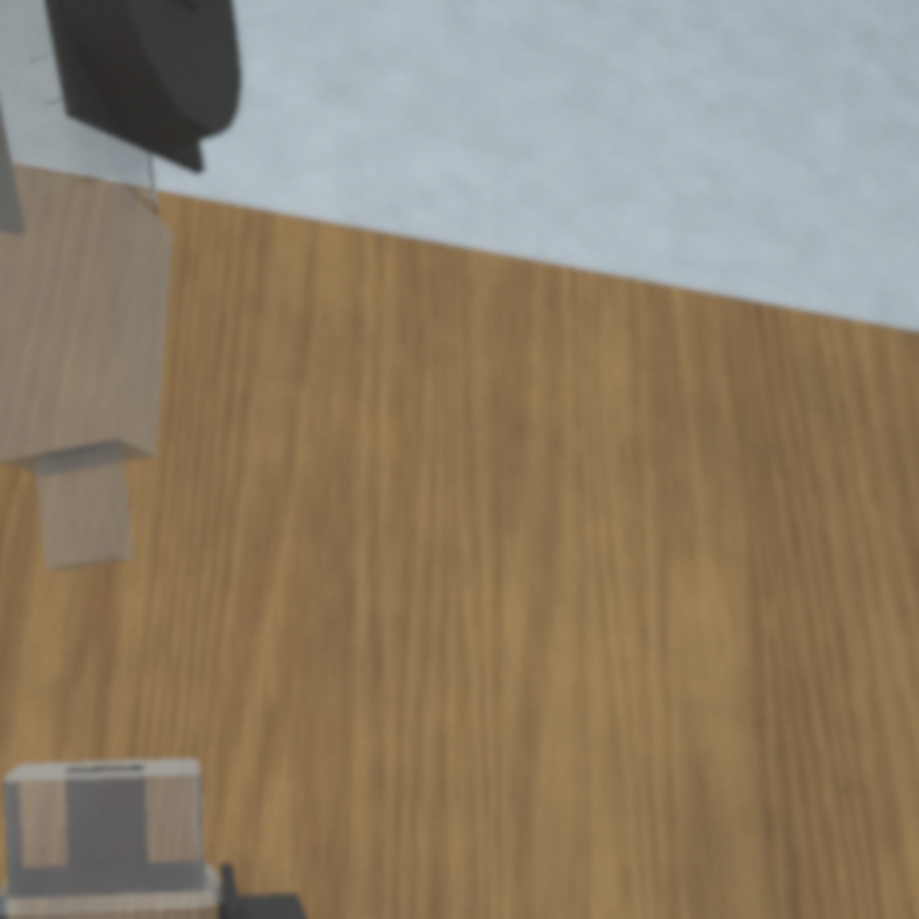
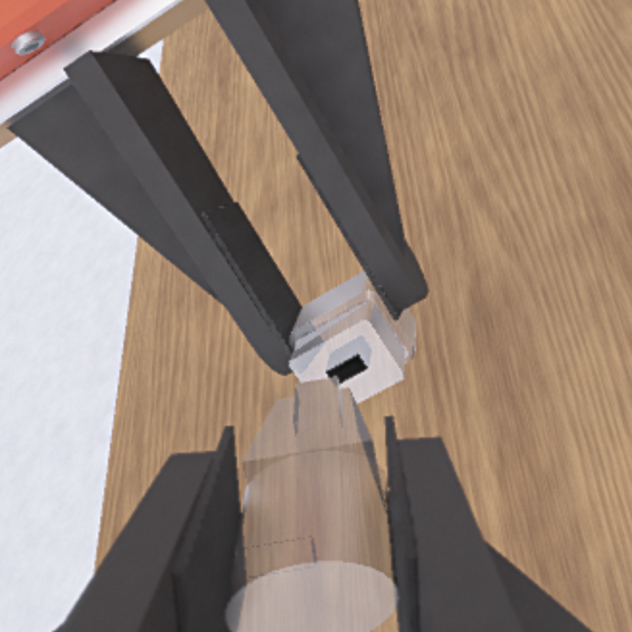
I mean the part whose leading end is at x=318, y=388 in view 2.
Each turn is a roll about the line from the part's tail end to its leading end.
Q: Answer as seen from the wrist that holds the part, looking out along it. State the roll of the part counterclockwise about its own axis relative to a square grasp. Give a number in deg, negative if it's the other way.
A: 7
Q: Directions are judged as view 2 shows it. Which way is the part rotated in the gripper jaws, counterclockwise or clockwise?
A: counterclockwise
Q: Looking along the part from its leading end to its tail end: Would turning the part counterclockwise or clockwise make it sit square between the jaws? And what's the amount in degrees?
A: counterclockwise, 7°
